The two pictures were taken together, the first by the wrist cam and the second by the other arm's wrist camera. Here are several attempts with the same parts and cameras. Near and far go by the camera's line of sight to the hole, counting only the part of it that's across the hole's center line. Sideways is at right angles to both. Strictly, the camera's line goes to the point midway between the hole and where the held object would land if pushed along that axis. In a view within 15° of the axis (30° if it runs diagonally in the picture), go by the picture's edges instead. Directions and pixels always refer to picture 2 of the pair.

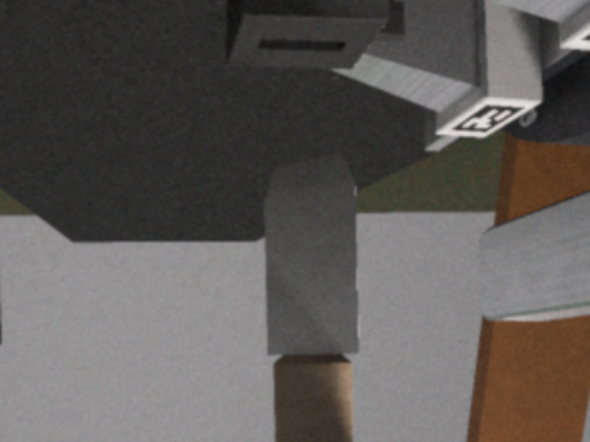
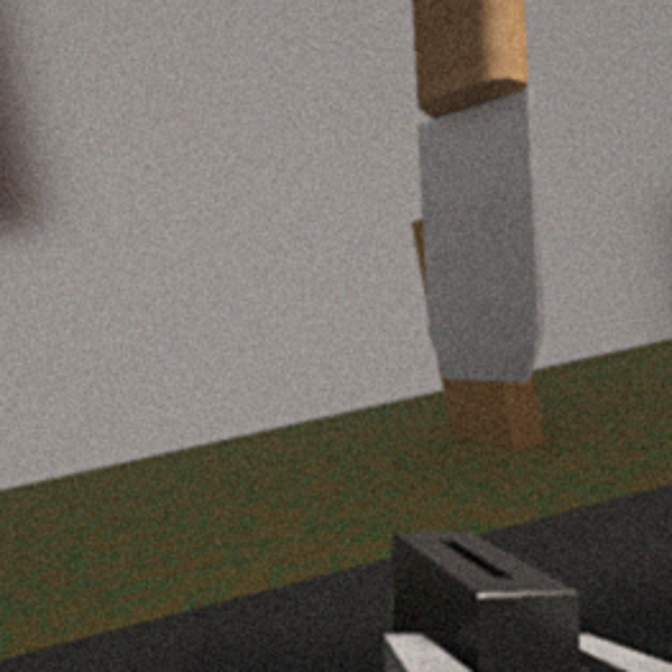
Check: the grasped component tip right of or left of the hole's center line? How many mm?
right, 2.3 mm
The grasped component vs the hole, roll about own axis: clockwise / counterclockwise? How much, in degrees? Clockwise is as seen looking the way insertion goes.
counterclockwise, 31.5 degrees
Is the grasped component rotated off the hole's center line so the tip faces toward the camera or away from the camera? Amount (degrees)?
away, 5.0 degrees
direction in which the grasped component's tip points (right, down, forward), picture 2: [0.07, 1.00, 0.04]

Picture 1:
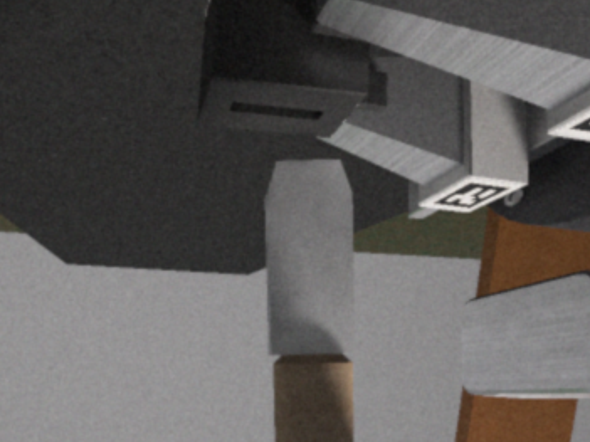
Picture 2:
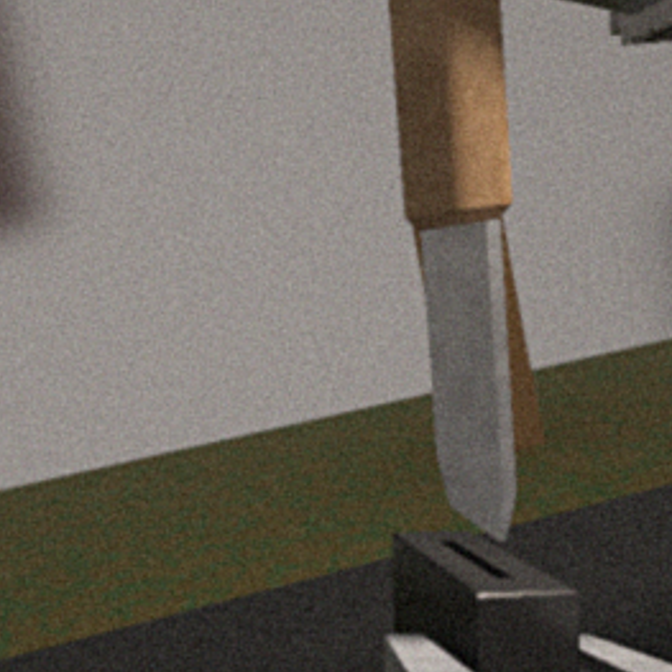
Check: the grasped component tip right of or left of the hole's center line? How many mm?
right, 0.7 mm
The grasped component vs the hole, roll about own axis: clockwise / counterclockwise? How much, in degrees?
counterclockwise, 1.3 degrees
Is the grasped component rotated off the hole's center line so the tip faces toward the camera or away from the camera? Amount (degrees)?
away, 9.3 degrees
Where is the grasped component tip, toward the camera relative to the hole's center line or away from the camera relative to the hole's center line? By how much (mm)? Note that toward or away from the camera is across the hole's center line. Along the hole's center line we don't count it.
toward, 10.2 mm
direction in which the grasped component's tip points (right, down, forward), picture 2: [0.11, 0.99, 0.11]

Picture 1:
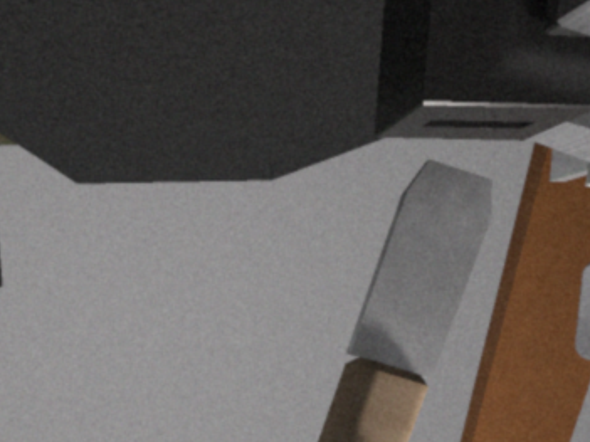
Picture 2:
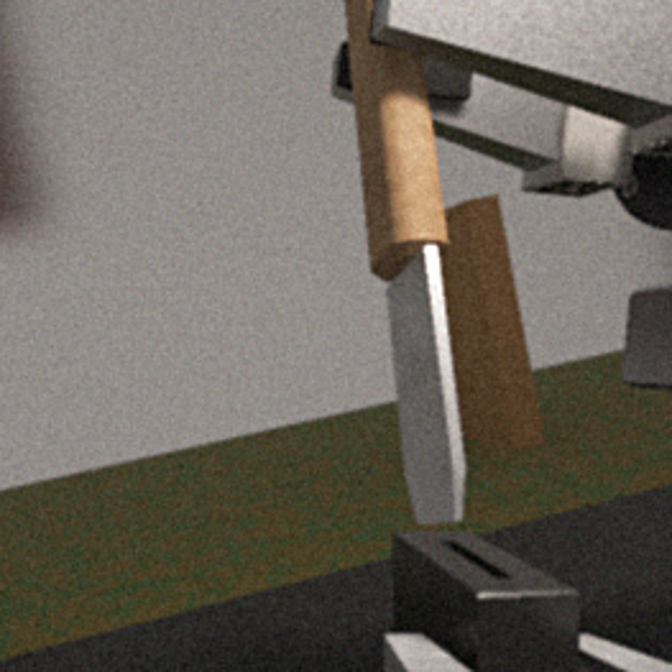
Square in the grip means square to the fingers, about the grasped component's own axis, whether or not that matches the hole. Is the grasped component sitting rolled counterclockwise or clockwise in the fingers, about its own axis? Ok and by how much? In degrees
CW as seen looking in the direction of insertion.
0.0 degrees
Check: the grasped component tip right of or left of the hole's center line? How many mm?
left, 5.1 mm
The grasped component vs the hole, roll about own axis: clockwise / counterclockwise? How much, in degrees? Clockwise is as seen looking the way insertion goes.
0.0 degrees
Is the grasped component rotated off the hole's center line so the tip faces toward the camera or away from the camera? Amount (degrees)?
toward, 14.6 degrees
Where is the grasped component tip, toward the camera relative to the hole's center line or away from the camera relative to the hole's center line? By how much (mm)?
toward, 5.1 mm
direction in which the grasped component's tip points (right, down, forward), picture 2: [0.02, 0.95, -0.30]

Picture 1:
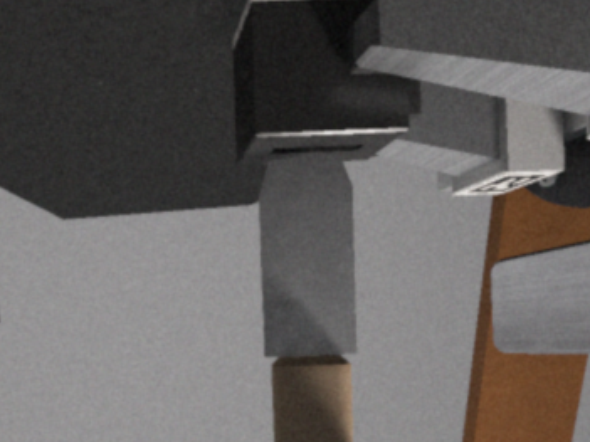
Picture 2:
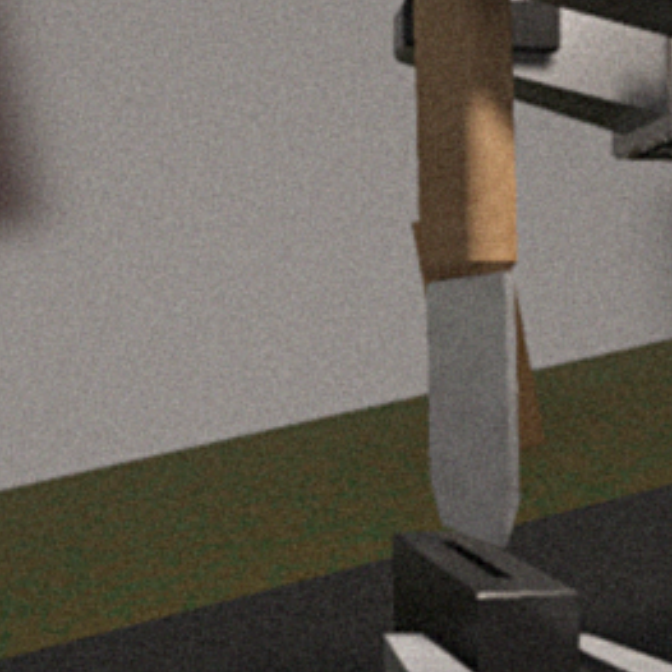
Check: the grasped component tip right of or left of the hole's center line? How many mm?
right, 0.1 mm
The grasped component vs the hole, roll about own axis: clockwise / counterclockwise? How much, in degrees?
counterclockwise, 14.3 degrees
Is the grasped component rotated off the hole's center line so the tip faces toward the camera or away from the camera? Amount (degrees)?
away, 1.2 degrees
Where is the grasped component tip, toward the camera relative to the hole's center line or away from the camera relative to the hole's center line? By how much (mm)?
away, 4.7 mm
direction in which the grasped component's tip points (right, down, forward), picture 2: [0.02, 1.00, -0.01]

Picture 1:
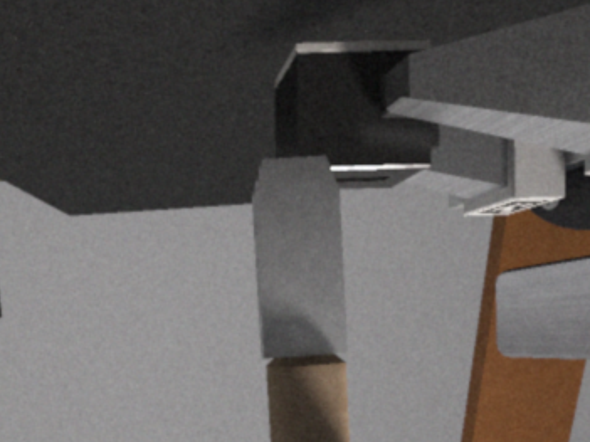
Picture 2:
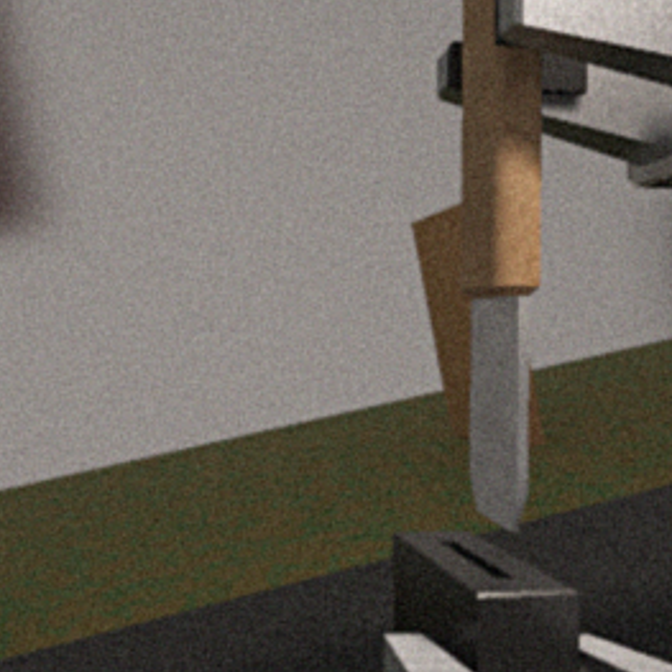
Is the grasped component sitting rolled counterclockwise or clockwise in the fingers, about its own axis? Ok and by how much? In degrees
clockwise, 2.2 degrees
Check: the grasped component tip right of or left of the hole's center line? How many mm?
right, 4.1 mm
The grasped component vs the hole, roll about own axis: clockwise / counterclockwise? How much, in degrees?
clockwise, 2.2 degrees
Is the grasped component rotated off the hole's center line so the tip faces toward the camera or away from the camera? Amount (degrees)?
away, 2.2 degrees
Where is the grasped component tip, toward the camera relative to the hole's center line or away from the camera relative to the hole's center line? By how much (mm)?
away, 25.6 mm
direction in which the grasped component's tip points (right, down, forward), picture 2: [0.00, 1.00, 0.02]

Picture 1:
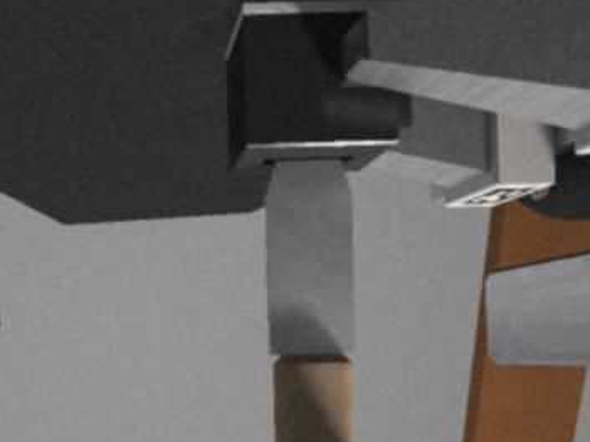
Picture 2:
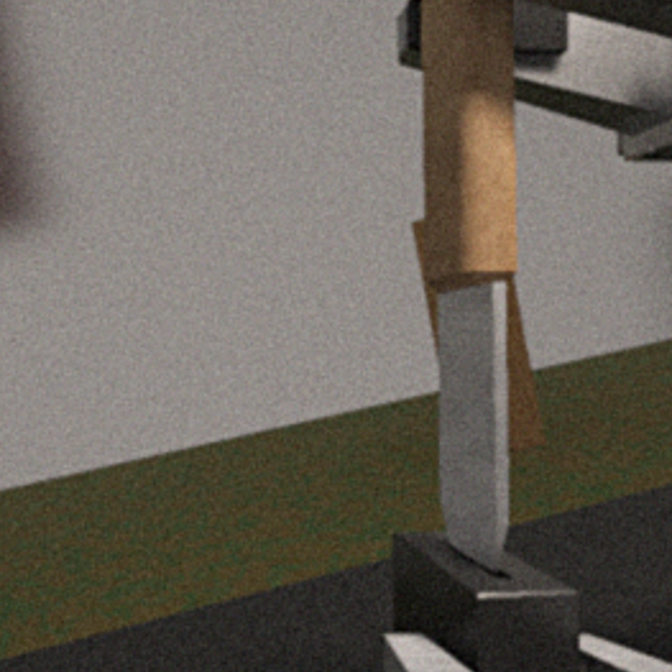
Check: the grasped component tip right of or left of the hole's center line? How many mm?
0.0 mm
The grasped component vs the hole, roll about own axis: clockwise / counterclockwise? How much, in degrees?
0.0 degrees
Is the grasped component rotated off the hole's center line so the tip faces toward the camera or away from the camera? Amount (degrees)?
0.0 degrees
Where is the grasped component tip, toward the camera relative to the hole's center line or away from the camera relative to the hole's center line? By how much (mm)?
0.0 mm
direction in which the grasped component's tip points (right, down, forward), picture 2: [0.00, 1.00, -0.03]
